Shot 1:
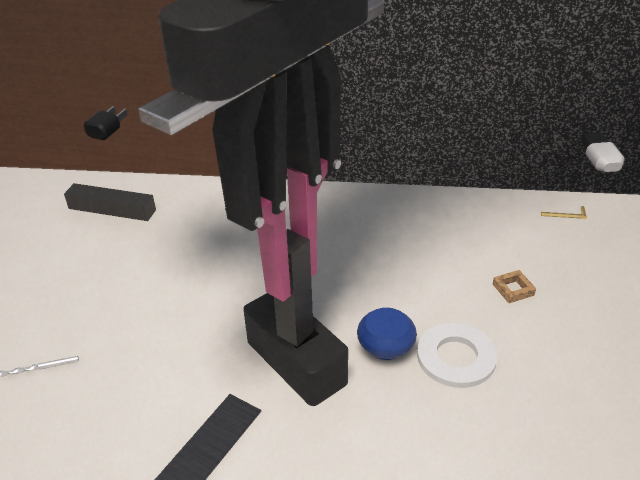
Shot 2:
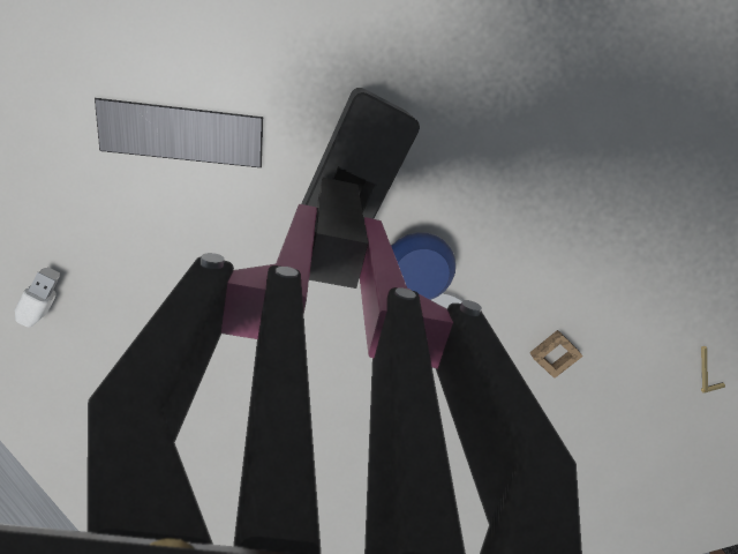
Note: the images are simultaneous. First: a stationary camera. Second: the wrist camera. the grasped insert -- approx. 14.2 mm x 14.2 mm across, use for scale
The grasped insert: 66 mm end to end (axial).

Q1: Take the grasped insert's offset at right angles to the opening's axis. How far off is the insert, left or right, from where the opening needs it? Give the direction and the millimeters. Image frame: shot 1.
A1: 2.2 mm left
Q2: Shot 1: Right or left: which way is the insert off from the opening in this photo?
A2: It's off to the left.
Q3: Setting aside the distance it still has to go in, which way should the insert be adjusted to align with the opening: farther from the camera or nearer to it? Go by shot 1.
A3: Farther
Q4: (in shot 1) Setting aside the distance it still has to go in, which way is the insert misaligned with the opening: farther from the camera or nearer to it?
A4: Nearer
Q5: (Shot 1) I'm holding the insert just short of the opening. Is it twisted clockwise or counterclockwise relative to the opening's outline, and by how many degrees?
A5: Counterclockwise, 13 degrees.
